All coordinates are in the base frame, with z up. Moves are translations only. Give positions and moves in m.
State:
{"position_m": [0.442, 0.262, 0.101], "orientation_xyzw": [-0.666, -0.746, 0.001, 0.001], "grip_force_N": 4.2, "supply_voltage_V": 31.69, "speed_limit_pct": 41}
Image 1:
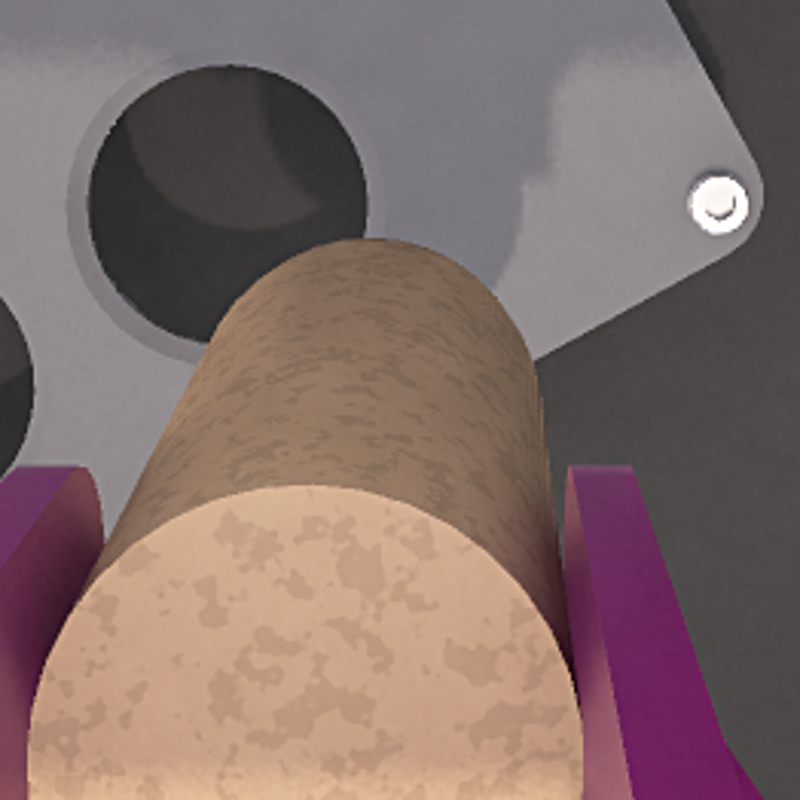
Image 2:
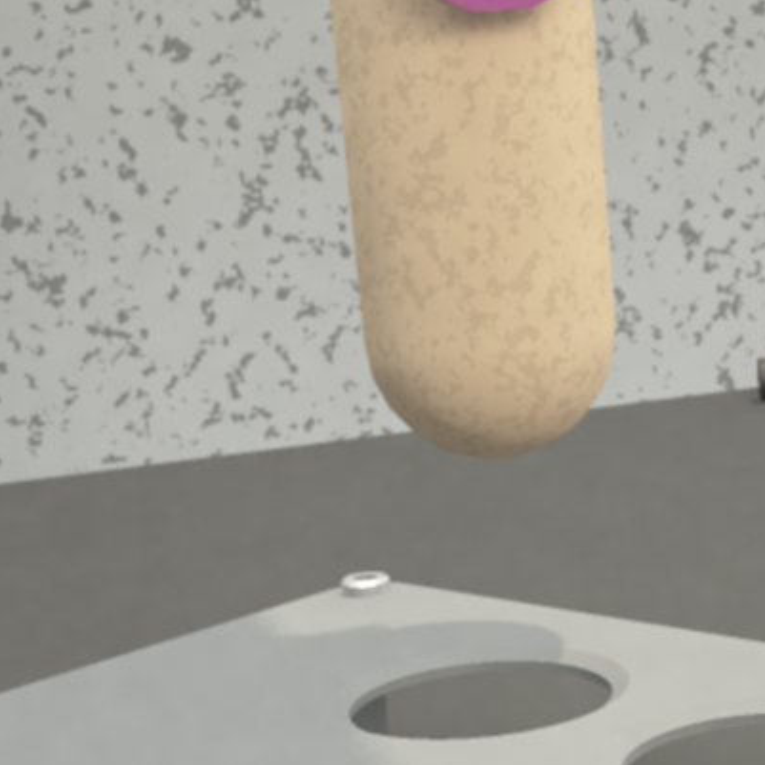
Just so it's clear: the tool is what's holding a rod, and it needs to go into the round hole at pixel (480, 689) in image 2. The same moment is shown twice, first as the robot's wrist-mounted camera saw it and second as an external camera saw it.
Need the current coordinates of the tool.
[0.442, 0.262, 0.101]
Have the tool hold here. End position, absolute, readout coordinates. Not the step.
[0.442, 0.262, 0.101]
